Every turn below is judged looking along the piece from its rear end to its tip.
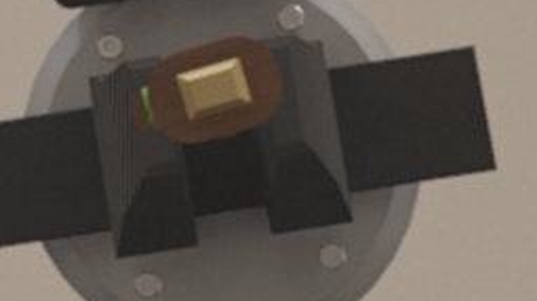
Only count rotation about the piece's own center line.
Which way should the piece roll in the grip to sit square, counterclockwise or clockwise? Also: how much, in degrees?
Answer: 7° counterclockwise
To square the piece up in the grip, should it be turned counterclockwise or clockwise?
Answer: Counterclockwise
